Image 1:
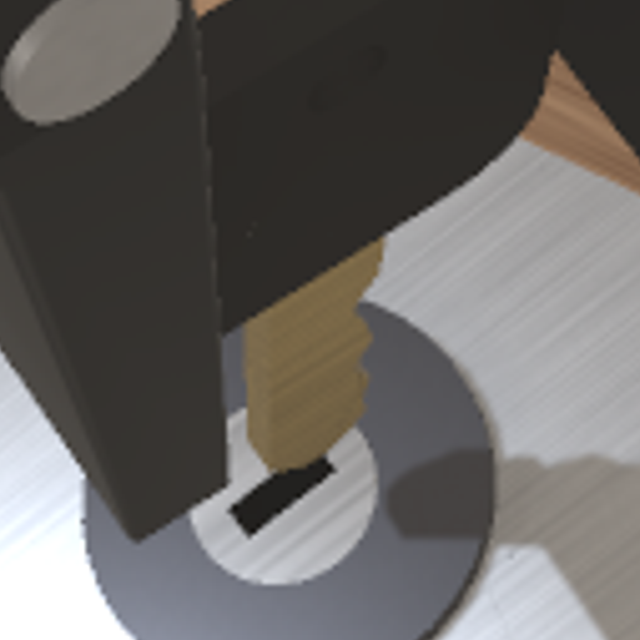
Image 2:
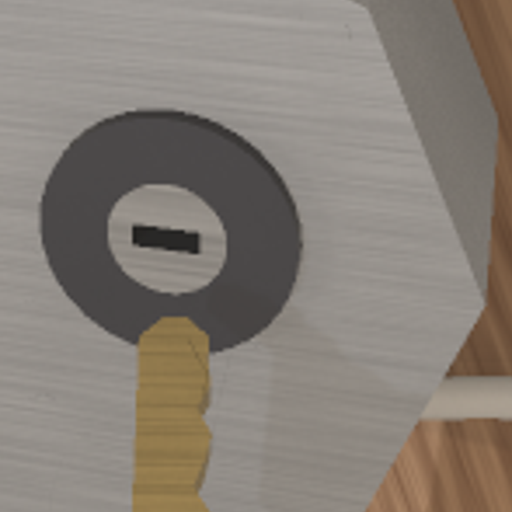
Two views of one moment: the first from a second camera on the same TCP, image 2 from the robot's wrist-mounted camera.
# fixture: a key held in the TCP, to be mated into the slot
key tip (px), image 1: (307, 441)
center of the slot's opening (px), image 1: (281, 490)
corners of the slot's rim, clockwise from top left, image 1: (227, 509), (314, 441), (337, 470), (248, 538)
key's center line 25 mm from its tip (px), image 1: (314, 285)
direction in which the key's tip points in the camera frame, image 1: [0.00, 0.23, 0.97]
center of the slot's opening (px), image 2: (166, 239)
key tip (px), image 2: (175, 325)
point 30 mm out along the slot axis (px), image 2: (90, 415)
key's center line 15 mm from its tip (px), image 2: (174, 439)
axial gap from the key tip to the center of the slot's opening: 11 mm
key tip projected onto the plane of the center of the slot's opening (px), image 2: (198, 266)
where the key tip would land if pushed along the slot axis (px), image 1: (346, 490)

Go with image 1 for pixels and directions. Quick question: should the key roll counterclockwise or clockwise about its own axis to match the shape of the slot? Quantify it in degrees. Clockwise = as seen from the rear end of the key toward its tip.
1° counterclockwise

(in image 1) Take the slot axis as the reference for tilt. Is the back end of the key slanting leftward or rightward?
It slants rightward.

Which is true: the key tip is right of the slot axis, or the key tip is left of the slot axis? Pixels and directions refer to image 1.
right

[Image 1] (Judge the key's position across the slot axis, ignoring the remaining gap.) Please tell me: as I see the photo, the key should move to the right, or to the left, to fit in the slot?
To the left

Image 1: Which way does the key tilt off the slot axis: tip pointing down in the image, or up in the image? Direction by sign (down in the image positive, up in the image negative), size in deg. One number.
+1
